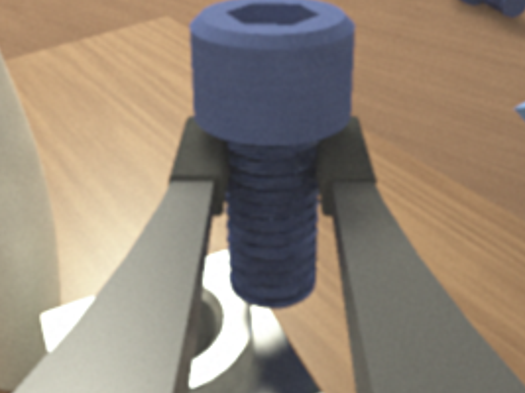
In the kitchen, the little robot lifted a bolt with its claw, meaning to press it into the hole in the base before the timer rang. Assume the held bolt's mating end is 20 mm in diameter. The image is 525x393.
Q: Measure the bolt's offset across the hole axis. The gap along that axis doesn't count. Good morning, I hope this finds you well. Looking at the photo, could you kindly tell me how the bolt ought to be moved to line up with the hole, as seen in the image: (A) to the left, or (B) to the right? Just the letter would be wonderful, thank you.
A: A
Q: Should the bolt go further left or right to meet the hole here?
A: left
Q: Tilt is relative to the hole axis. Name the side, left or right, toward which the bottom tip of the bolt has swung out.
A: left
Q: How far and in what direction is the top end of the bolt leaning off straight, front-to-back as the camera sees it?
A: 6° away from the camera
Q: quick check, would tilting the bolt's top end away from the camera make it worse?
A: yes
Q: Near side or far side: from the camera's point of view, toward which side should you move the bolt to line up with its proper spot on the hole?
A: Near side
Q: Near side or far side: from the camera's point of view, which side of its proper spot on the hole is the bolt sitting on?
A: Far side
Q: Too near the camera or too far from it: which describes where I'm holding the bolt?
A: Too far from it.
